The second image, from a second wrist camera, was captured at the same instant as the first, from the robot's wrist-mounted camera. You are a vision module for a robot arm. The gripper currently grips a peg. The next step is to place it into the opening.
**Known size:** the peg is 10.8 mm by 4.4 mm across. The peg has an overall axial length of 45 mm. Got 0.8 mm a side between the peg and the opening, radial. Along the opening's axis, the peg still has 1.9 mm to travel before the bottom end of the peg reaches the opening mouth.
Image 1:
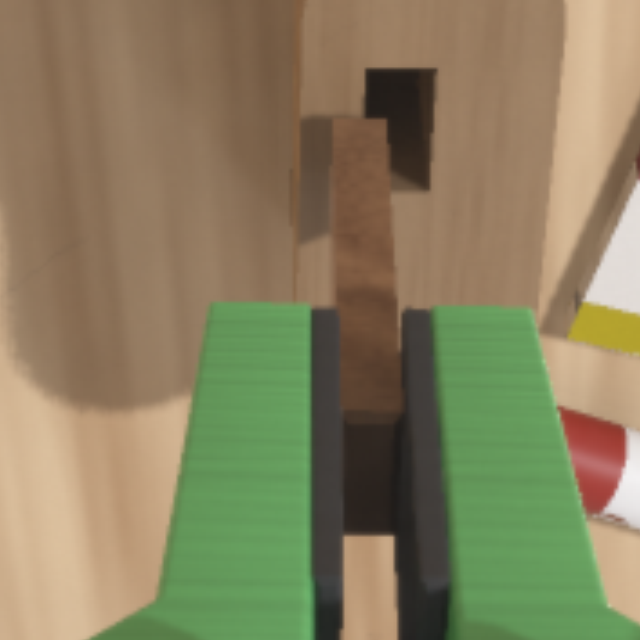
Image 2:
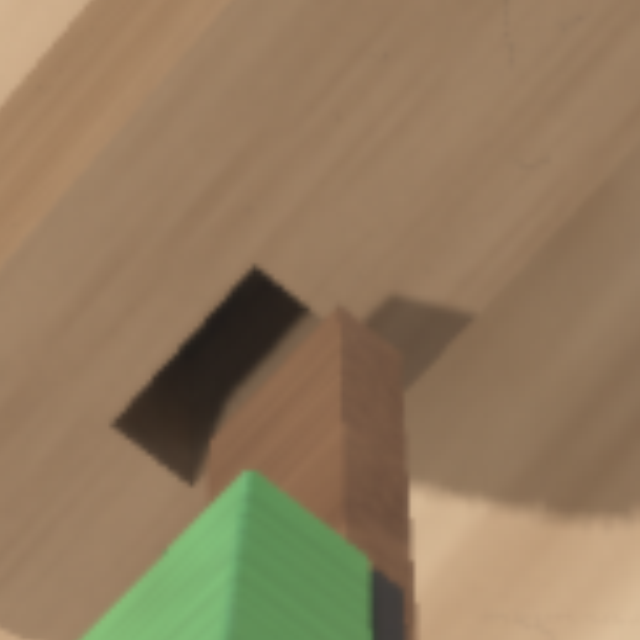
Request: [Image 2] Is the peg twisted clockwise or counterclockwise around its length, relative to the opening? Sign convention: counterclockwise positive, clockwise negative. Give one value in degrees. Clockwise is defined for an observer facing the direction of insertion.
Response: 0
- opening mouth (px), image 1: (397, 131)
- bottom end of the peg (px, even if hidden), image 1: (357, 171)
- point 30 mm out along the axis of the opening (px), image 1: (415, 340)
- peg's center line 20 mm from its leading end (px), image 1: (362, 294)
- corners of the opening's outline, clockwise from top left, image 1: (365, 67), (436, 68), (429, 193), (360, 192)
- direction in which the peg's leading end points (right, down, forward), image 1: [0.00, -0.58, 0.81]
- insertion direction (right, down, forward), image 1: [-0.02, -0.64, 0.77]
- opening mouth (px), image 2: (222, 377)
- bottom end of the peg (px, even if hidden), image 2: (304, 391)
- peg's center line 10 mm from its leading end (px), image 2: (304, 477)
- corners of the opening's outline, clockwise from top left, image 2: (254, 264), (336, 330), (192, 488), (110, 424)
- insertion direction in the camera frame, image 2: [-0.03, -0.46, 0.89]
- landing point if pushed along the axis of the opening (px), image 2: (302, 378)
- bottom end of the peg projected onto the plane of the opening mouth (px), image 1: (356, 159)
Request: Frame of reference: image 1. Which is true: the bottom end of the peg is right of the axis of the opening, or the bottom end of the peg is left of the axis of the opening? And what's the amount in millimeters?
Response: 3.7 mm left
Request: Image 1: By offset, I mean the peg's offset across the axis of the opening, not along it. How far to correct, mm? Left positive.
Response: -3.7 mm
